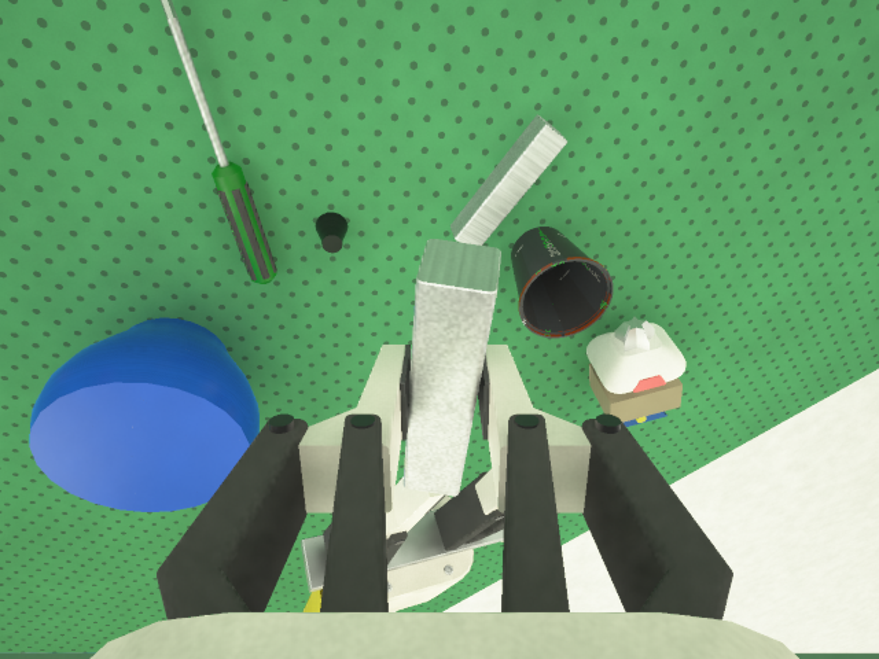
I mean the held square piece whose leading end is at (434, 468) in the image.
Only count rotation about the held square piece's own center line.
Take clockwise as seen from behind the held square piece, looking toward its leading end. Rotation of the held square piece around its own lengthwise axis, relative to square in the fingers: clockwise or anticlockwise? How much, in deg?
8° clockwise
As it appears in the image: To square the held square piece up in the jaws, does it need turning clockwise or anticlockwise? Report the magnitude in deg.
8° anticlockwise
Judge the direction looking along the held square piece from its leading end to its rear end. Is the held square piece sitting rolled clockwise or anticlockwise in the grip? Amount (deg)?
8° anticlockwise
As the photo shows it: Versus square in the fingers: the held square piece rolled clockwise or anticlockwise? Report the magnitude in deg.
8° clockwise
